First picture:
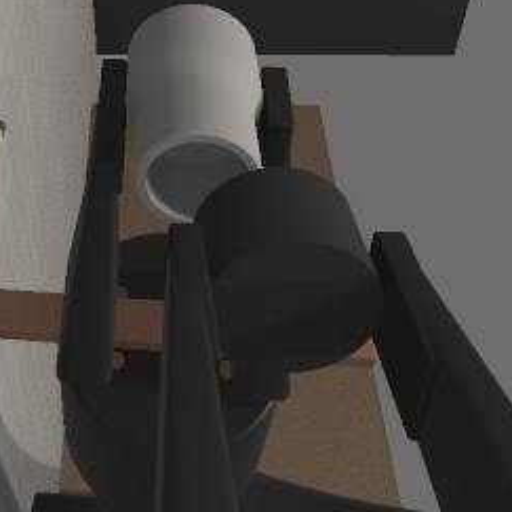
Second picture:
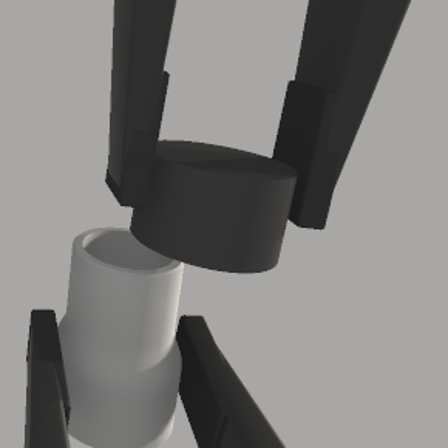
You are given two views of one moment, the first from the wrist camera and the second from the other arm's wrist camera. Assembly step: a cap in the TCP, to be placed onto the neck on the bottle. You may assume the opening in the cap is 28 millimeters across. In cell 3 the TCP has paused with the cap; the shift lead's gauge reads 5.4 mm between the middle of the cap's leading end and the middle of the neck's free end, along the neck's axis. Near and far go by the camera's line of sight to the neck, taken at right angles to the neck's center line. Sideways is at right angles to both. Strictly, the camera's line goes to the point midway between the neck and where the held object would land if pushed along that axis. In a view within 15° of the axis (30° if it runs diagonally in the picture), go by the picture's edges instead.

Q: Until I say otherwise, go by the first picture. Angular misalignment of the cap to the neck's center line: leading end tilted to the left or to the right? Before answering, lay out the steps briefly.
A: Leading end at (271, 229)
20 mm back along its center line: (292, 307)
If it were straight, that would be at (284, 311)
The difference has a component of 8.1 px to the right
At about 5.58 px/mm, that's 8.1 / 5.58 = 1.5 mm
Its back end leans asin(1.5 / 20) = 4° that way, so its leading end points to the left
=> left
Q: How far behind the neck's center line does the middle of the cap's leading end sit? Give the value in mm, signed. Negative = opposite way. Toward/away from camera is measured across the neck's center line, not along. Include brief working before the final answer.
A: The first picture: leading end at (271, 229), neck at (198, 183)
The second picture: leading end at (200, 242), neck at (127, 248)
Let g be the gap along the axis, d the offset away from the first picture's camera, and s the offset to the right in the first picture
s ≈ 13.8 mm
In the first picture it looks 9.6 mm out along the axis: 0.67 g + 0.74 d - 0.04 s = 9.6
In the second picture it looks 4.1 mm out along the axis: 0.91 g - 0.37 d + 0.18 s = 4.1
Solving: g = 5.4 mm, d = 8.9 mm
=> 8.9
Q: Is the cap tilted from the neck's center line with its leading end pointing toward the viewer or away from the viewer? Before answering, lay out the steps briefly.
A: If it were straight, the cap would be seen about 46° from end-on
It's seen about 44° from end-on
Its back end leans 46 - 44 = 2° toward the viewer, so its leading end points away from the viewer
=> away
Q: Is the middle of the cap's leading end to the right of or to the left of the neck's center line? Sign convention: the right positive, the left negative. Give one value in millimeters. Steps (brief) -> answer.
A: Leading end at (271, 229), neck at (198, 183)
Gap along the axis ≈ 5.4 mm
Pushed straight on, it lands at (268, 210)
Its miss has a component of 66.8 px to the right
Scale that way ≈ 4.84 px/mm
Offset = 66.8 / 4.84 = 13.8 mm
=> 13.8
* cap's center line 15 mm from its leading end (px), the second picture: (212, 181)
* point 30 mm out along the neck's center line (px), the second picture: (141, 131)
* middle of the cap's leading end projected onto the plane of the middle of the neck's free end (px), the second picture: (197, 263)
